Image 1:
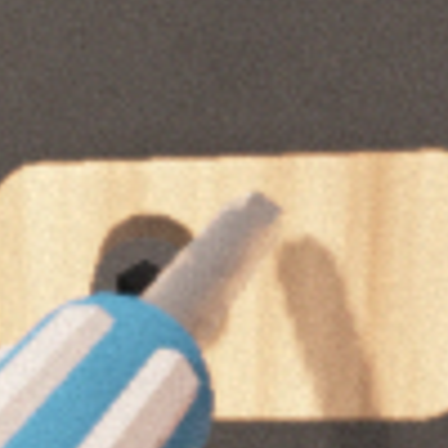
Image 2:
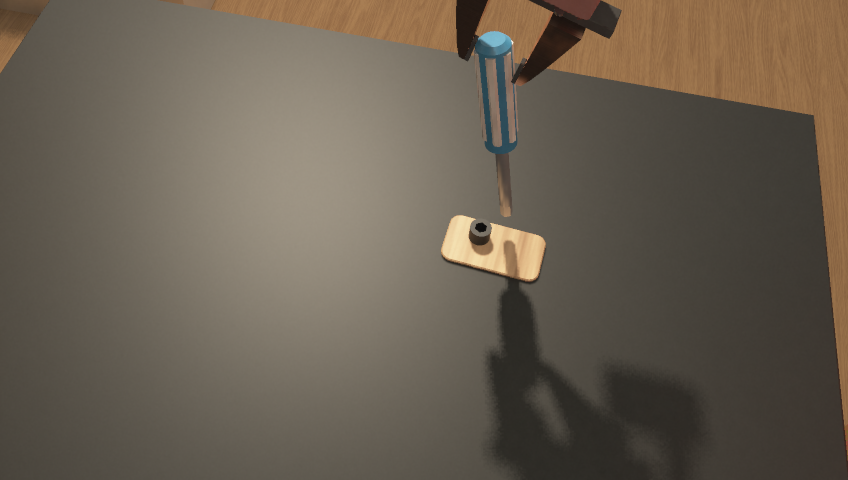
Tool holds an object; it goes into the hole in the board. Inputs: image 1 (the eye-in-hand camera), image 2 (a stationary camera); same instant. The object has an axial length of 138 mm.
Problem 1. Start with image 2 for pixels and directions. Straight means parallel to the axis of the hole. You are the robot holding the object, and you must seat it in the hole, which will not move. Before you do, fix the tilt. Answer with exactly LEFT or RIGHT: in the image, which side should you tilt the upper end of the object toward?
RIGHT
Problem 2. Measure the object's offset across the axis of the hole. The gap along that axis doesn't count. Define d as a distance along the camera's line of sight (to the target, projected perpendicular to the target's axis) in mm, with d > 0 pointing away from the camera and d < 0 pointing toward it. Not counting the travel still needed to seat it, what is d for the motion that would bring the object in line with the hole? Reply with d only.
-10
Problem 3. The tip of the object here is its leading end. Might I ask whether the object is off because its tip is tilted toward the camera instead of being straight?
Yes
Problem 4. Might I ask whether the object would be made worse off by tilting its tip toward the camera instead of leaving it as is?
Yes
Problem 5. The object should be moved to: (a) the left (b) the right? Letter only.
a
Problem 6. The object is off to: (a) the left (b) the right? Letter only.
b
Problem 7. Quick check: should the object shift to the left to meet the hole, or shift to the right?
It should shift to the left.
